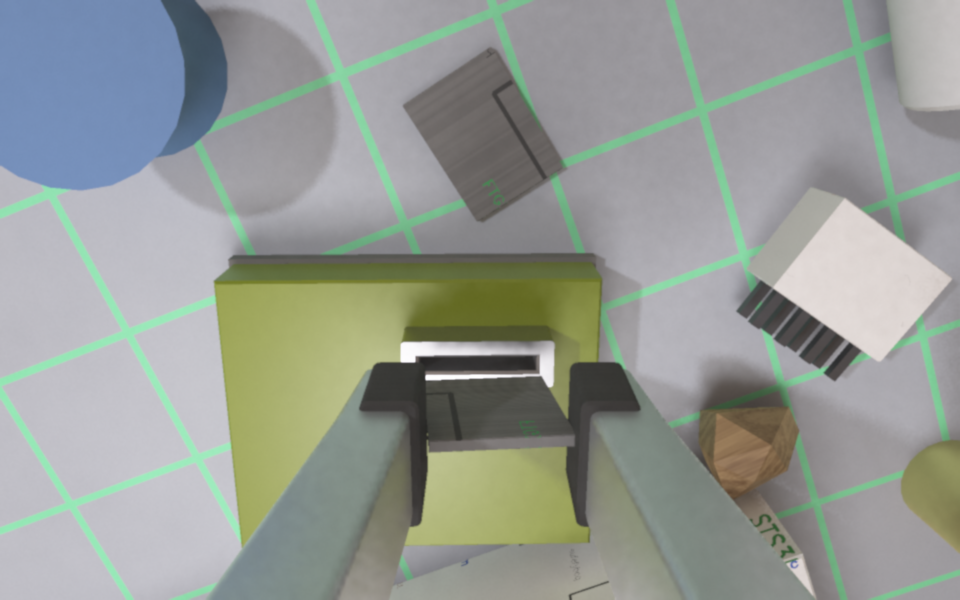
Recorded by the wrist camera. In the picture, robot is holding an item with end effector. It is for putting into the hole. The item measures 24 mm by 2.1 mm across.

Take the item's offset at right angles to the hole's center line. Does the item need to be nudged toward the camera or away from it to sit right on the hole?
Toward it
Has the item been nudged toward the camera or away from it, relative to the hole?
Away from it
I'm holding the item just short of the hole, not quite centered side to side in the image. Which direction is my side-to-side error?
Rightward.
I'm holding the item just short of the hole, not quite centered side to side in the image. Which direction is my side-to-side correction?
Leftward.
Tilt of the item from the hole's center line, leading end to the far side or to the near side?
far side
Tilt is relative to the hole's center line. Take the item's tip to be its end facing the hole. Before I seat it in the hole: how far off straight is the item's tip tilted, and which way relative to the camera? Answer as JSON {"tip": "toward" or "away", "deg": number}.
{"tip": "away", "deg": 5}
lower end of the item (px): [482, 382]
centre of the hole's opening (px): [477, 365]
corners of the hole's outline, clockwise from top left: [418, 358], [537, 357], [536, 371], [418, 372]
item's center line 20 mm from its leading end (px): [494, 417]
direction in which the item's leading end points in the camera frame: [-0.10, -0.20, 0.97]
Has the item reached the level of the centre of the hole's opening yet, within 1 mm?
no
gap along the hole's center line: 8.0 mm
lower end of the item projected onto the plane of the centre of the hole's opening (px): [481, 367]
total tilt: 6°
